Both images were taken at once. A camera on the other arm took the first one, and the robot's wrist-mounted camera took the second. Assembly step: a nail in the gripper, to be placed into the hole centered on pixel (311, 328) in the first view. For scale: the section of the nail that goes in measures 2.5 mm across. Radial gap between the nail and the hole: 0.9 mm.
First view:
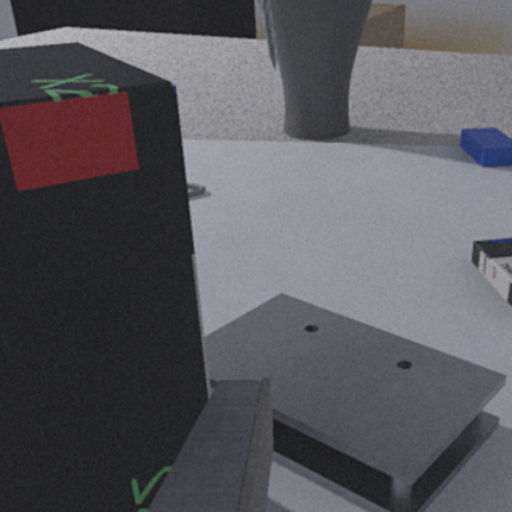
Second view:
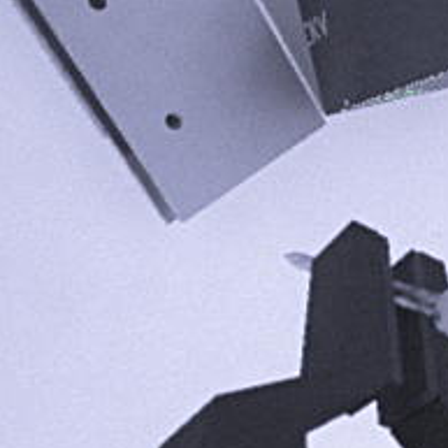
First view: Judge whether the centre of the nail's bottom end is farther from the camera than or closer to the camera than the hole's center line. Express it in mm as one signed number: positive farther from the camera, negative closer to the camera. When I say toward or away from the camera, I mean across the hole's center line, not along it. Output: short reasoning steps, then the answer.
The first view: tip at [275, 69], hole at [311, 328]
The second view: tip at [284, 255], hole at [174, 120]
Let g be the gap along the axis, d the offset away from the first view's camera, and s the offset to the right in the first view
s ≈ -8.1 mm
In the first view it looks 71.7 mm out along the axis: 0.86 g + 0.51 d + 0.01 s = 71.7
In the second view it looks 3.4 mm out along the axis: 0.32 g - 0.72 d - 0.62 s = 3.4
Solving: g = 65.0 mm, d = 31.1 mm
So: +31.1
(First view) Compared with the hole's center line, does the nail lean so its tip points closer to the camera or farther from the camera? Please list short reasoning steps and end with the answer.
Tip at [275, 69]
10 mm back along its center line: [269, 30]
If it were straight, that would be at [273, 30]
The difference has a component of 0.7 px farther from the camera
At about 0.54 px/mm, that's 0.7 / 0.54 = 1.3 mm
Its tail end leans asin(1.3 / 10) = 7° that way, so its tip points closer to the camera
So: closer
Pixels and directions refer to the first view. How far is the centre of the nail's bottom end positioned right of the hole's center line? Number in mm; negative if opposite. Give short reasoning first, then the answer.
Tip at [275, 69], hole at [311, 328]
Gap along the axis ≈ 65.2 mm
Pushed straight in, it lands at [283, 281]
Its miss has a component of 26.5 px left
Scale that way ≈ 3.26 px/mm
Offset = 26.5 / 3.26 = 8.1 mm
So: -8.1
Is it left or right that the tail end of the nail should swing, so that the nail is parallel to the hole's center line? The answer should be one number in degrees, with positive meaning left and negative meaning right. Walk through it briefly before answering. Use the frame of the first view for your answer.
Tip at [275, 69]
10 mm back along its center line: [269, 30]
If it were straight, that would be at [273, 30]
The difference has a component of 4.0 px left
At about 3.72 px/mm, that's 4.0 / 3.72 = 1.1 mm
Its tail end leans asin(1.1 / 10) = 6° that way, so its tip points right
So: -6
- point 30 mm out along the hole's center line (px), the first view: [309, 231]
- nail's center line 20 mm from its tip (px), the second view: [355, 278]
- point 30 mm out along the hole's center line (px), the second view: [214, 96]
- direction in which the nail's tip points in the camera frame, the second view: [-0.48, -0.16, 0.86]
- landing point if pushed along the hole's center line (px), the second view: [172, 254]
